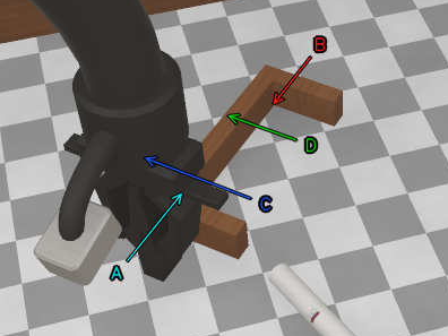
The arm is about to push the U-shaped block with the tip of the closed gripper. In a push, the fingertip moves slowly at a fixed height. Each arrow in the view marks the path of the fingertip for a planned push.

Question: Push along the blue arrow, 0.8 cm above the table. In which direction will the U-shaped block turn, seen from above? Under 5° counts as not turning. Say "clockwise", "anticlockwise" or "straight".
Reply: clockwise
